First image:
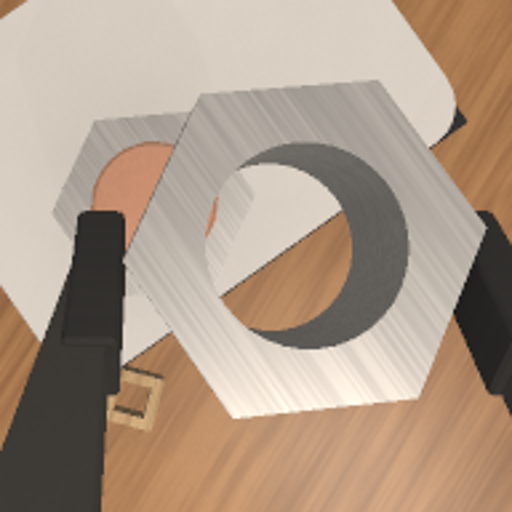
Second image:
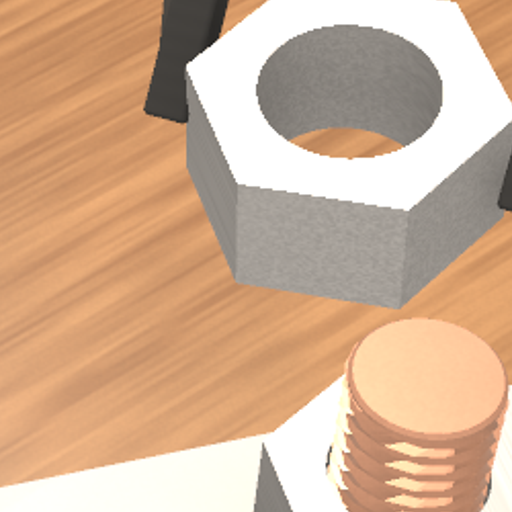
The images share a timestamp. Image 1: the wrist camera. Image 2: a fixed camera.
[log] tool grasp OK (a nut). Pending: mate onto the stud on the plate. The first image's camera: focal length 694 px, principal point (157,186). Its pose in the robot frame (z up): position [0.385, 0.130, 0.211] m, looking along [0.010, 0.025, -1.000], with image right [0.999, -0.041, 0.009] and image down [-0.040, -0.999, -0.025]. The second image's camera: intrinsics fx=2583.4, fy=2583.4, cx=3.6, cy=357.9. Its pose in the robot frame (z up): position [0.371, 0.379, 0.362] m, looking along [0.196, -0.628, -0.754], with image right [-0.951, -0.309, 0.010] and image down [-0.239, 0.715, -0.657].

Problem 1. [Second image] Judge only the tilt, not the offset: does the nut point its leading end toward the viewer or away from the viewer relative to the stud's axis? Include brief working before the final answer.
If it were straight, the nut would be seen about 45° from end-on
It's seen about 42° from end-on
Its rear end leans 45 - 42 = 3° toward the viewer, so its leading end points away from the viewer
=> away
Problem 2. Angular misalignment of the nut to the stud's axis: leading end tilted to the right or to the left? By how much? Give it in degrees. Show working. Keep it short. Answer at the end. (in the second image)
Leading end at (343,192)
20 mm back along its center line: (349,92)
If it were straight, that would be at (359,86)
The difference has a component of 8.8 px to the left
At about 7.58 px/mm, that's 8.8 / 7.58 = 1.2 mm
Its rear end leans asin(1.2 / 20) = 3° that way, so its leading end points to the right
=> 3° right
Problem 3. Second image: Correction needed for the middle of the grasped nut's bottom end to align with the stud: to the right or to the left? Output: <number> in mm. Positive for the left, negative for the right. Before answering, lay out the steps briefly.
Leading end at (343,192), stud at (428,375)
Gap along the axis ≈ 24.8 mm
Pushed straight on, it lands at (324,312)
Its miss has a component of 113.5 px to the left
Scale that way ≈ 6.99 px/mm
Offset = 113.5 / 6.99 = 16.2 mm
=> -16.2
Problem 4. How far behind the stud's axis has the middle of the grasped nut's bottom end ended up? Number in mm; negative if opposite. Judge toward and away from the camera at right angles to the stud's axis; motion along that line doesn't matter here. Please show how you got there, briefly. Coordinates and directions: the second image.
Leading end at (343,192), stud at (428,375)
Gap along the axis ≈ 24.8 mm
Pushed straight on, it lands at (324,312)
Its miss has a component of 43.6 px away from the viewer
Scale that way ≈ 5.13 px/mm
Offset = 43.6 / 5.13 = 8.5 mm
=> +8.5
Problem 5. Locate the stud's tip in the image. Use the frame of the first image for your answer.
(154,203)
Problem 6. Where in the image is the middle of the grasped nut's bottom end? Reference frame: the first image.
(270,246)
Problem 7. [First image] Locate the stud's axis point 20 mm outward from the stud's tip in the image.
(154,203)
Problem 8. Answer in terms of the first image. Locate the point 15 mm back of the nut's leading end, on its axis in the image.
(296,244)
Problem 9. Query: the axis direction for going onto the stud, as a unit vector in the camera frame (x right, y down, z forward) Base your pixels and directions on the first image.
[-0.01, 0.03, 1.00]
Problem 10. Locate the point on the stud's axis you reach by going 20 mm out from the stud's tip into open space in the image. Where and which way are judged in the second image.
(448,279)
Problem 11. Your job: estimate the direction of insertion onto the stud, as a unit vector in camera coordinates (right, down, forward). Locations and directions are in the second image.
[-0.01, 0.66, 0.75]
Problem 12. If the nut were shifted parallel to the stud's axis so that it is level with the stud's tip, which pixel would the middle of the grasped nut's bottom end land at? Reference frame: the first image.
(247,238)
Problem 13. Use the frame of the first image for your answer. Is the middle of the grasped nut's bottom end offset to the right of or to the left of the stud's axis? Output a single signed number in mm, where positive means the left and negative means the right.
-17.2
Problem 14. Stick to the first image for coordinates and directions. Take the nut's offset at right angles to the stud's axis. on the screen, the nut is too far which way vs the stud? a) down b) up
a
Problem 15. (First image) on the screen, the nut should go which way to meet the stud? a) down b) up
b
